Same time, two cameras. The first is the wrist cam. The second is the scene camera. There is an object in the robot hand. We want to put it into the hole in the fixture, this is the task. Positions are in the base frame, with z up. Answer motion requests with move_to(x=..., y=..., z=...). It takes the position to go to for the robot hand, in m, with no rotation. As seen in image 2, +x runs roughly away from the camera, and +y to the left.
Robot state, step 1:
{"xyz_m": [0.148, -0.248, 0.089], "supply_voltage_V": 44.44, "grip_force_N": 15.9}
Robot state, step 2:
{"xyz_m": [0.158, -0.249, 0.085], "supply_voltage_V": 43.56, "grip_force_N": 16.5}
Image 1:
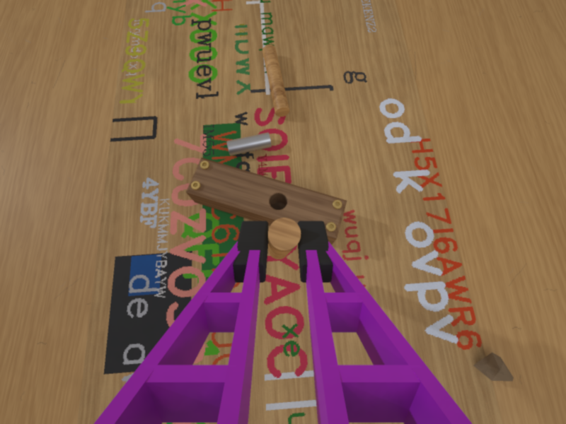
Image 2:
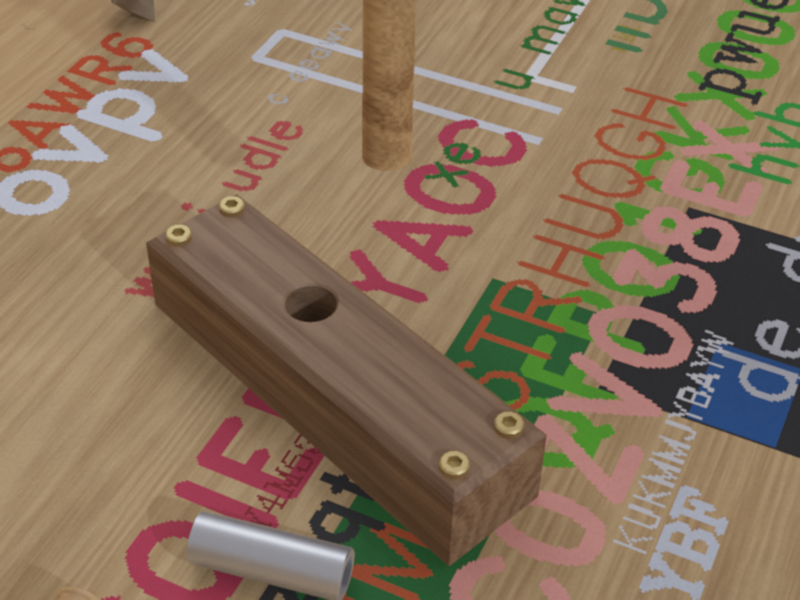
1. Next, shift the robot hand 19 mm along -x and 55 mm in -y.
move_to(x=0.139, y=-0.304, z=0.085)
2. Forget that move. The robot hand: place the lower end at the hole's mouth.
move_to(x=0.129, y=-0.231, z=0.068)
